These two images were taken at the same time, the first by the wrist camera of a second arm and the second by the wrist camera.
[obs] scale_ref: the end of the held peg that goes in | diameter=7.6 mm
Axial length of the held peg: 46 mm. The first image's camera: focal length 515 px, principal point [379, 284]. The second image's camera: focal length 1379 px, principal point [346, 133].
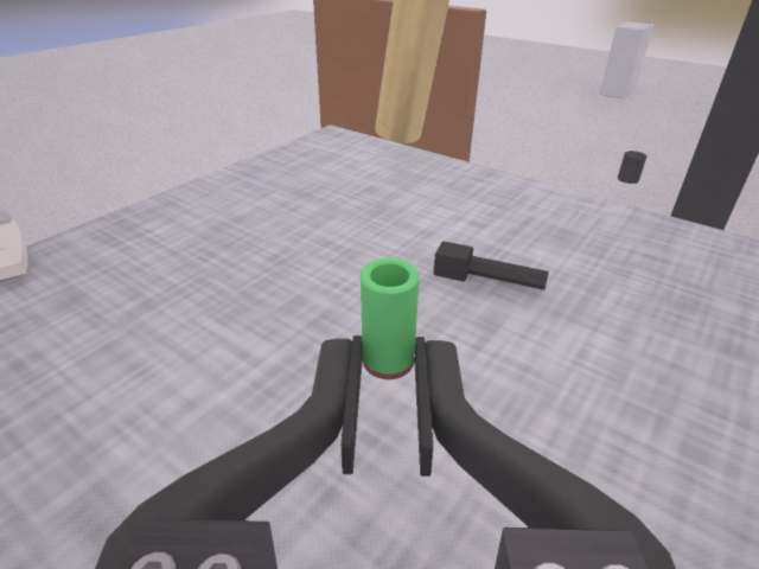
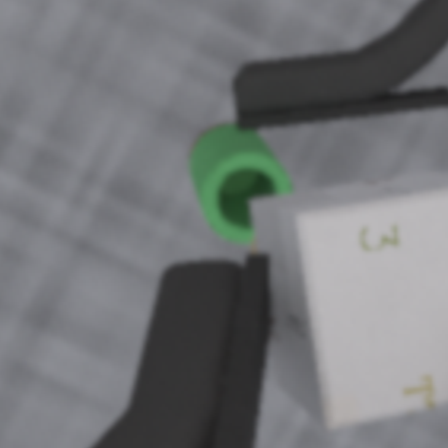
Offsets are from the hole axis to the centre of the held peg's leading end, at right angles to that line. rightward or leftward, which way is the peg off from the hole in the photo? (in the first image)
rightward
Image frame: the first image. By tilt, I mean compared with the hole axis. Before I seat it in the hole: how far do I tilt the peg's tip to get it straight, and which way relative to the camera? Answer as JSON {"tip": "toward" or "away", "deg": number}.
{"tip": "toward", "deg": 6}
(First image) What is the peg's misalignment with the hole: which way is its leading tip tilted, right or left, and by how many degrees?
Left, 8 degrees
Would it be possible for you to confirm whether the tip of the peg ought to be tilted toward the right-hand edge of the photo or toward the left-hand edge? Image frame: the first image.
It ought to be tilted toward the right-hand edge.
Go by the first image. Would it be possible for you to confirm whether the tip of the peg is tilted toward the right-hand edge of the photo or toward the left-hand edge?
It is tilted toward the left-hand edge.
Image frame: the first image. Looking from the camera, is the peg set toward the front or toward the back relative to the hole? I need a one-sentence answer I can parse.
It is set toward the front.
